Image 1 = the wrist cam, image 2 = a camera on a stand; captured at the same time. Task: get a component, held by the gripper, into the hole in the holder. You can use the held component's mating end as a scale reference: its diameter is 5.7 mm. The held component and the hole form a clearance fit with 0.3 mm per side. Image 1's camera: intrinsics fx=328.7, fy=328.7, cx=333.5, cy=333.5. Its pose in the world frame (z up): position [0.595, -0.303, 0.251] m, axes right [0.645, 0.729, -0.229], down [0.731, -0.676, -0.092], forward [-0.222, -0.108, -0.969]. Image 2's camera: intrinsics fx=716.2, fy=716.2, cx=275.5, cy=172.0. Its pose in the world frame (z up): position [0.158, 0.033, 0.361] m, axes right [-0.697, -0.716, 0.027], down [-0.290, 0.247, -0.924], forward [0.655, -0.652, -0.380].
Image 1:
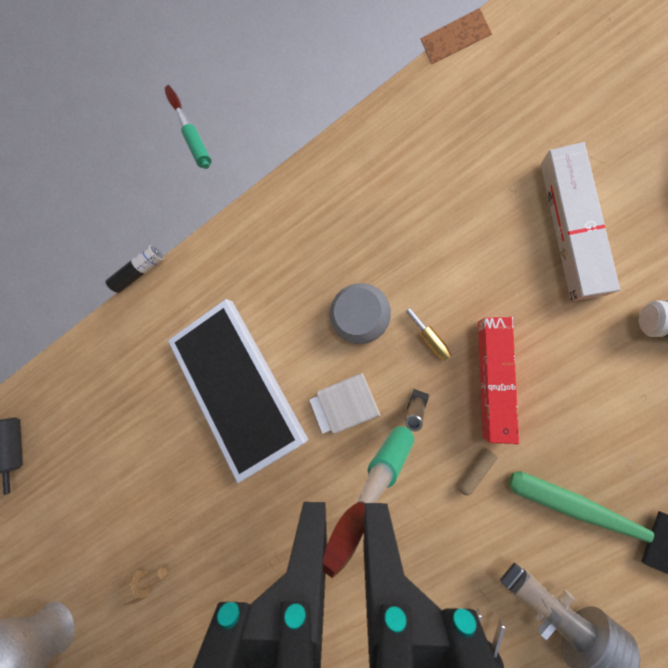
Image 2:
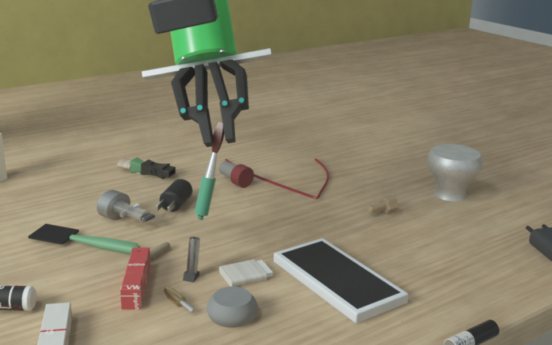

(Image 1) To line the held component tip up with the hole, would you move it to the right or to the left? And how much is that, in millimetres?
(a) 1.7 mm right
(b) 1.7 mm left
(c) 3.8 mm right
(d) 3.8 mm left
c
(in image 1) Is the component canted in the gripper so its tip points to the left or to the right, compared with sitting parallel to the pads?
right
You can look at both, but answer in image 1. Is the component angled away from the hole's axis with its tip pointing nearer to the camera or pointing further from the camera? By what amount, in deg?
nearer, 1.3°
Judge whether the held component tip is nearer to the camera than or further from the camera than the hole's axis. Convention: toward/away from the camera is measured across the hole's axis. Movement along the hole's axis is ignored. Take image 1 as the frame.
nearer
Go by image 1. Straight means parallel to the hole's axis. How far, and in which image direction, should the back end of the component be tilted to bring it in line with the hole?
7.3° to the right
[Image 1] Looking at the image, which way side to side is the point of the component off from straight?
Right
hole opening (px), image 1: (413, 423)
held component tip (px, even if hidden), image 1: (404, 433)
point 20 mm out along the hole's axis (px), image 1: (410, 439)
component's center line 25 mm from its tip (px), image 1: (391, 456)
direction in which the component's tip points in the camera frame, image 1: [0.42, -0.14, 0.89]
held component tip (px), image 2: (200, 219)
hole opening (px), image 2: (194, 238)
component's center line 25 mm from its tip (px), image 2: (205, 192)
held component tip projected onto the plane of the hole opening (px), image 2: (198, 238)
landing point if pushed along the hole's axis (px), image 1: (407, 419)
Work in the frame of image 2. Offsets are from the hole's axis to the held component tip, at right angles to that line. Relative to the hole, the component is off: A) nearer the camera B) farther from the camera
A
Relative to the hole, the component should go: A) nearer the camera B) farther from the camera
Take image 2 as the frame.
B
